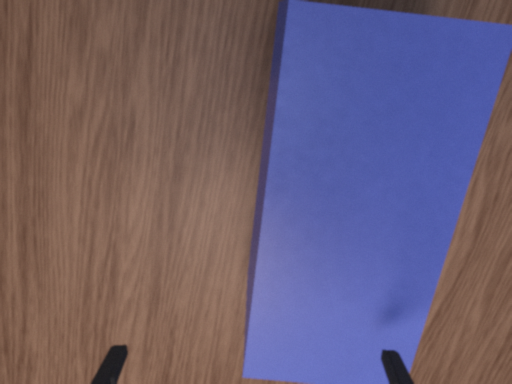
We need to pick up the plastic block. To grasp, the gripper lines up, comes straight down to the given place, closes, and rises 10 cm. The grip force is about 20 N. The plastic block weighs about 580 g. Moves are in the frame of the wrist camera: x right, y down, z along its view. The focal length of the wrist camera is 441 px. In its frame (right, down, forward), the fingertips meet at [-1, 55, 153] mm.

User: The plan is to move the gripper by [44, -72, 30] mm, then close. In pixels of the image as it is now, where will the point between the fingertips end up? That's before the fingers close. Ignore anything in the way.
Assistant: [360, 150]

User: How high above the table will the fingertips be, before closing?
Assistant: 28 mm

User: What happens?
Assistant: It's held firmly, and lifts cleanly.

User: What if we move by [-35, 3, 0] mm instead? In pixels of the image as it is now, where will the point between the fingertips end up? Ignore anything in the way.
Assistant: [153, 358]

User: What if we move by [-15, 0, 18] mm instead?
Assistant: [216, 334]

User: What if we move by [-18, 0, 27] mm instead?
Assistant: [209, 327]
